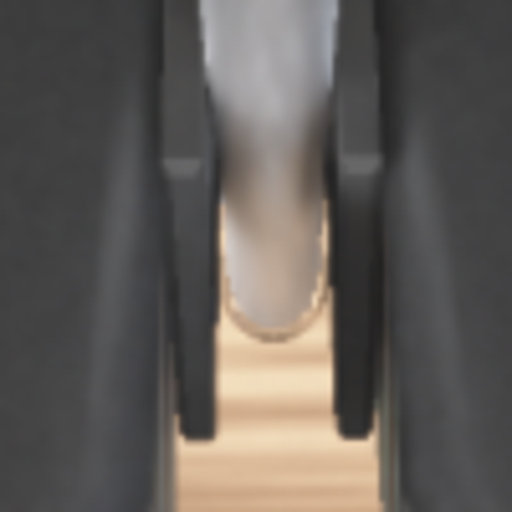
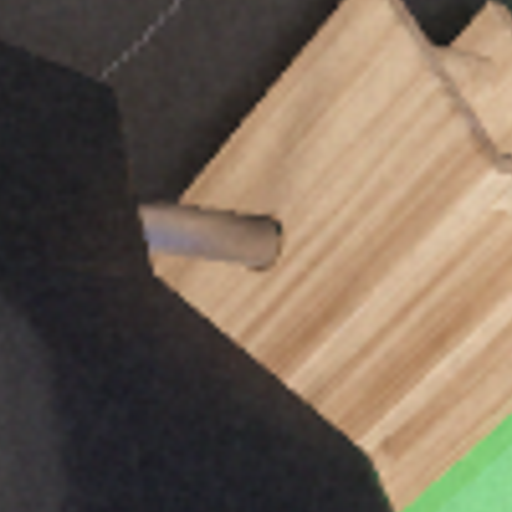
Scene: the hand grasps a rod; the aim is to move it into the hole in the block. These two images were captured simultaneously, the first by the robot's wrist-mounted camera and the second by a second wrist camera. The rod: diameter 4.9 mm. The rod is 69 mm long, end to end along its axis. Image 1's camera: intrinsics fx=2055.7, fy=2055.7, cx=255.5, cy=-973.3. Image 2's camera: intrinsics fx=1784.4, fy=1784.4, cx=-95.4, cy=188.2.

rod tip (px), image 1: [273, 276]
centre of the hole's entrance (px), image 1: [273, 277]
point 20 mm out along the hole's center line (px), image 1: [272, 200]
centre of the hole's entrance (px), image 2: [261, 241]
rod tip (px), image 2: [260, 240]
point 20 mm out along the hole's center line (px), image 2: [93, 218]
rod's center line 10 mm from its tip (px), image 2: [178, 229]
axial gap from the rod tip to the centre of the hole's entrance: 0.1 mm
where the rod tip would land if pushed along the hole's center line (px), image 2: [261, 241]
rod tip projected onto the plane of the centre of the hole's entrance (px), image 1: [273, 277]
